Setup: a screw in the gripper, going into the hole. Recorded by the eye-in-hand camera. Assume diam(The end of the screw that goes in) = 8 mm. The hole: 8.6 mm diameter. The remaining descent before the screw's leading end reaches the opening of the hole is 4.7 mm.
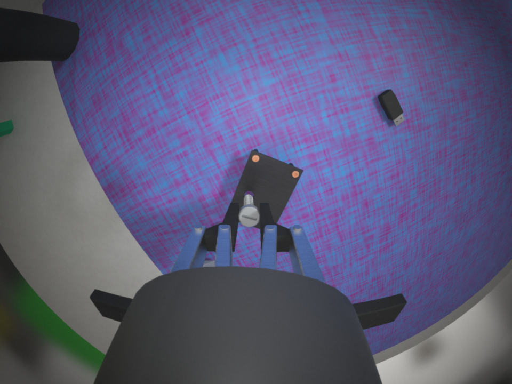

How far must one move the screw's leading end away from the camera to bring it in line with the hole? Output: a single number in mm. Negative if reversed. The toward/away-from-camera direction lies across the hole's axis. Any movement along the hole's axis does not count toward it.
-1
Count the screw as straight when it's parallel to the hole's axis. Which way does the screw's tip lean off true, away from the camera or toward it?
Away
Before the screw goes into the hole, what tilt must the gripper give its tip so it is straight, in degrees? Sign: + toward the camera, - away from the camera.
+8°
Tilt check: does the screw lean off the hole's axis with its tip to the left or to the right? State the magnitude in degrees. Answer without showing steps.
2 degrees left
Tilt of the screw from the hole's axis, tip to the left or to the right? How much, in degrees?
2 degrees left
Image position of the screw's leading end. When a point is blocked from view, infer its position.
(248, 198)
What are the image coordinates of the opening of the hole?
(249, 195)
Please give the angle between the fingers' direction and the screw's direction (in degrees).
7
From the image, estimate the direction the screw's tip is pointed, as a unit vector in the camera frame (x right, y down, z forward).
[-0.05, -0.28, 0.96]
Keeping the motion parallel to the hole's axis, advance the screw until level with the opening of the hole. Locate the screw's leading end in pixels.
(248, 196)
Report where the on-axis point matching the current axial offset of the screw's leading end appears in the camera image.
(248, 197)
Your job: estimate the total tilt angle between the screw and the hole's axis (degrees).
8
